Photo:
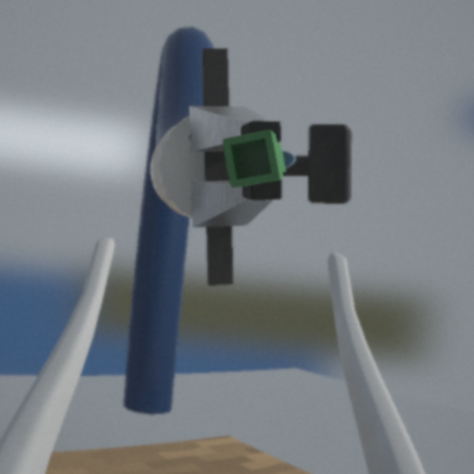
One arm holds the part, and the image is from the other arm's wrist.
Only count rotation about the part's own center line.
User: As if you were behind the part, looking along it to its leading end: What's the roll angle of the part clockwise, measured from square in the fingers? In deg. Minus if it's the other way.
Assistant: +9
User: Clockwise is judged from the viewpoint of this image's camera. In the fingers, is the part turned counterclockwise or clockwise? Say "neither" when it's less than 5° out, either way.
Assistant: Counterclockwise
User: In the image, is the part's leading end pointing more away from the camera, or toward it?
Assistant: Toward
